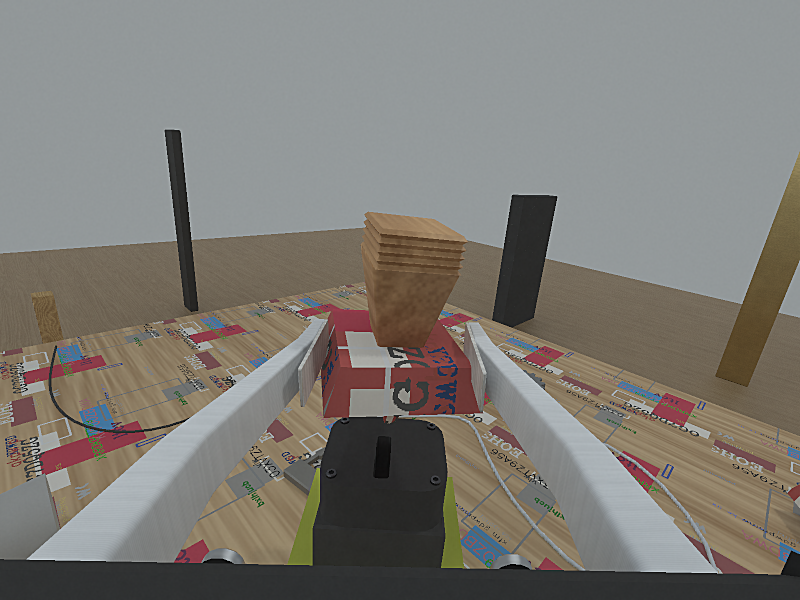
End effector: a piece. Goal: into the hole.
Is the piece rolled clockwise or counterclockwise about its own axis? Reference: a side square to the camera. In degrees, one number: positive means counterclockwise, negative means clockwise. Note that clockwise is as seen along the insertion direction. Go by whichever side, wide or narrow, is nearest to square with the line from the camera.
15

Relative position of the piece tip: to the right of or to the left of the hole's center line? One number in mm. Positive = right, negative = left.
-0.2

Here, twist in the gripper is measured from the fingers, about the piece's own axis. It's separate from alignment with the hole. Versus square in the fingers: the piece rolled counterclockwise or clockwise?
counterclockwise

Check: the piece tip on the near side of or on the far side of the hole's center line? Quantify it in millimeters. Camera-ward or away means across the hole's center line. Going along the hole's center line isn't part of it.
near side, 0.9 mm

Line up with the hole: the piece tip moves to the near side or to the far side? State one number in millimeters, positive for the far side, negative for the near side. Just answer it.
0.9

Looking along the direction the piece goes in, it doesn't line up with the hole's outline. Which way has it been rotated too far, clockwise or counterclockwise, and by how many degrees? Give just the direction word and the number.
counterclockwise 14

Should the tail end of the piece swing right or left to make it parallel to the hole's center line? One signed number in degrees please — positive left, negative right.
3

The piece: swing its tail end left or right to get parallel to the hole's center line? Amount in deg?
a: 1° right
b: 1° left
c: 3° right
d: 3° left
d
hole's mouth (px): (382,455)
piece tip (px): (385,408)
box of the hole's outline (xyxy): [373, 436, 391, 478]
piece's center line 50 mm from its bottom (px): (401,293)
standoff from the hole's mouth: 24.6 mm
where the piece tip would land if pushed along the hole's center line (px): (382,457)
